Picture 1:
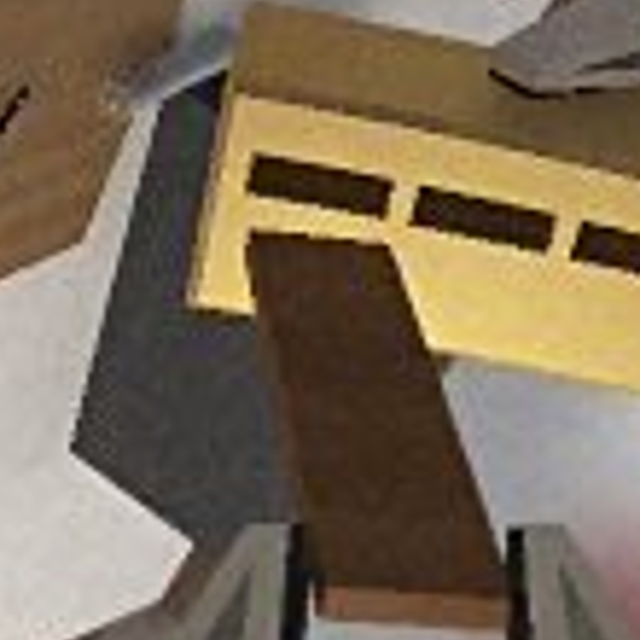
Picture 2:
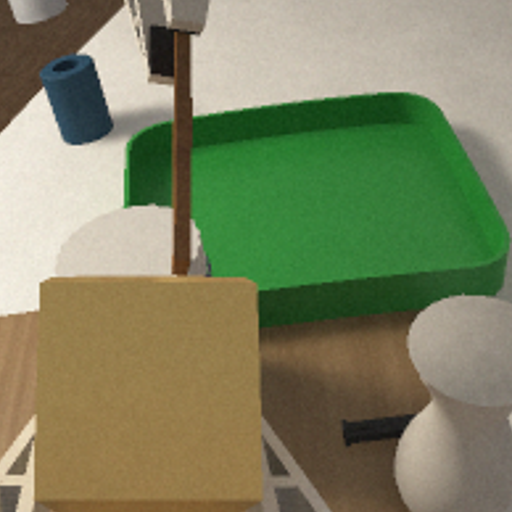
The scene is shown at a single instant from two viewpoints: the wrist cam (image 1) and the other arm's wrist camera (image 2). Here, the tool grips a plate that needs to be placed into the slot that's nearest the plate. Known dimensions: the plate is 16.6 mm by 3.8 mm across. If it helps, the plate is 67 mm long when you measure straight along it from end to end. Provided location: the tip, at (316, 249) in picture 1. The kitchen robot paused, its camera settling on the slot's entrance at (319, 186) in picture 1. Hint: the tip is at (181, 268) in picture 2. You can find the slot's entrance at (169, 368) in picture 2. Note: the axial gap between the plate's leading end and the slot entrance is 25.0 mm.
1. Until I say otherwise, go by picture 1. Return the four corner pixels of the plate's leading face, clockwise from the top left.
(248, 227), (389, 243), (382, 271), (243, 256)

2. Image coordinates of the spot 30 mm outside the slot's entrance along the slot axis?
(308, 291)

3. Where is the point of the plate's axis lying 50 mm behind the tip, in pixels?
(386, 494)

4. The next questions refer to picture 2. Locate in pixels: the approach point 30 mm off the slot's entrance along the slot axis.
(168, 249)

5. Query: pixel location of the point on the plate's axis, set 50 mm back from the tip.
(182, 81)

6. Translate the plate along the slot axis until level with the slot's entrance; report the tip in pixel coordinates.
(182, 368)

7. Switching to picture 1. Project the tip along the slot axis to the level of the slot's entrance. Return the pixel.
(325, 165)

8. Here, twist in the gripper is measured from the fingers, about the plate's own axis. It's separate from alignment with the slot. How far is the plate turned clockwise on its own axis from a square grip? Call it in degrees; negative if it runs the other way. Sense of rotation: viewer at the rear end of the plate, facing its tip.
13

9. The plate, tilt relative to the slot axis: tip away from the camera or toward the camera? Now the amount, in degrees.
0°

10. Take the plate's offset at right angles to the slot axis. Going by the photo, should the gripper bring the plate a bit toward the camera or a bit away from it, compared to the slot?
A bit away from the camera, 3 mm.

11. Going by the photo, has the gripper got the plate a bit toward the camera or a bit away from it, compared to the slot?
A bit toward the camera, 3 mm.

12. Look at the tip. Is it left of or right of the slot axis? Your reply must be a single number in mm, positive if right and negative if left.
0

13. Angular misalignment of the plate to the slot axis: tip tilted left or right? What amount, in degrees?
left, 10°

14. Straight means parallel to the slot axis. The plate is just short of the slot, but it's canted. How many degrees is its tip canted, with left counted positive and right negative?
+10°
